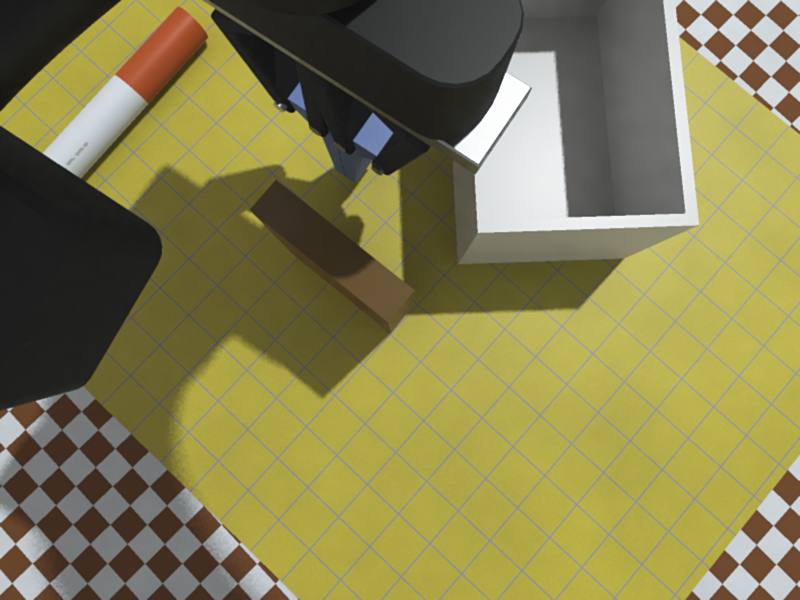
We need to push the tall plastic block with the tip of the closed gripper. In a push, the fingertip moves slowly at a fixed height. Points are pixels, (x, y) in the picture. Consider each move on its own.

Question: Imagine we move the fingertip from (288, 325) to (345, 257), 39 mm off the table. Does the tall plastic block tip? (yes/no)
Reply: yes

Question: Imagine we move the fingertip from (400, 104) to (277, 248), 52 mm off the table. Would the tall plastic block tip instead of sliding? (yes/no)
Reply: yes
